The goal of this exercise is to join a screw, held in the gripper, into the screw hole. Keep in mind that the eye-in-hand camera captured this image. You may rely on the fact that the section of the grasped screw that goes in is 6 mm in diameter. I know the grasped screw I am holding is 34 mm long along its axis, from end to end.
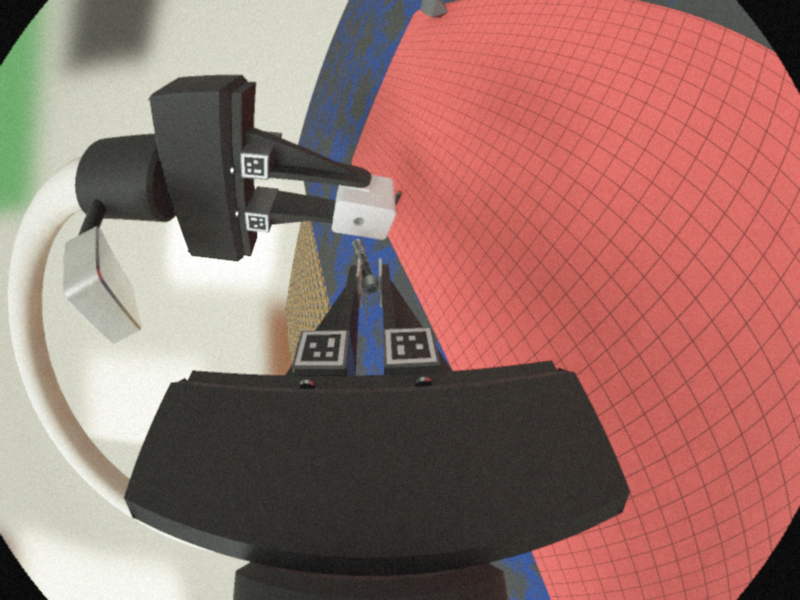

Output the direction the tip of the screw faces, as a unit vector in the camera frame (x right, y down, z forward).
[-0.30, -0.82, 0.49]
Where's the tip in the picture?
(356, 242)
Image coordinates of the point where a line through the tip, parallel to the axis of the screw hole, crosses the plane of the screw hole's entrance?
(357, 230)
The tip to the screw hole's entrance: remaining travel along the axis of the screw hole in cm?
0.97 cm
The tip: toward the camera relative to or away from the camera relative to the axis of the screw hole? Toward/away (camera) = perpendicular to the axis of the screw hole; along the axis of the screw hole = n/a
Away
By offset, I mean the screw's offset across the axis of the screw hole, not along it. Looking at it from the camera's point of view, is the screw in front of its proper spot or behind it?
behind
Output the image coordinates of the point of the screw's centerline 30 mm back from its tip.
(370, 283)
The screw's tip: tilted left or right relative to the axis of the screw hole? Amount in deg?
Left, 15°
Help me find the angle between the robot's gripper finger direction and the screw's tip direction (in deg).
26°
